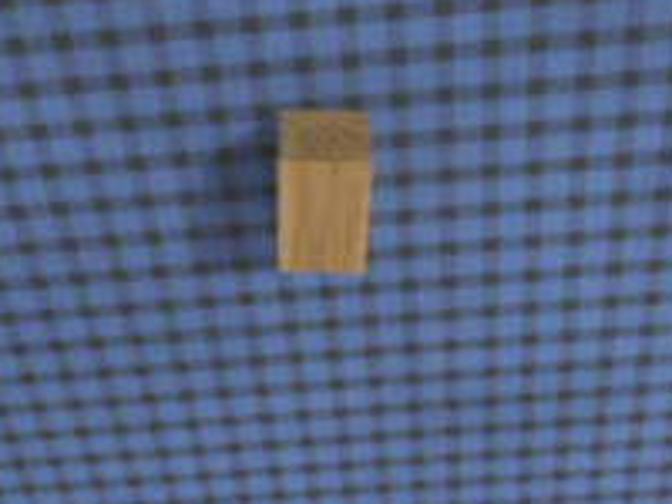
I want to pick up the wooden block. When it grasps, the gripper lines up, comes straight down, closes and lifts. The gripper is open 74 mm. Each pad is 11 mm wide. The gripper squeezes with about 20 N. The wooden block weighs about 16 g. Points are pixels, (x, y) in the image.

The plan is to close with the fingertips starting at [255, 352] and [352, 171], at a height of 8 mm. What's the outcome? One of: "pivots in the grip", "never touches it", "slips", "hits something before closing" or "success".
hits something before closing
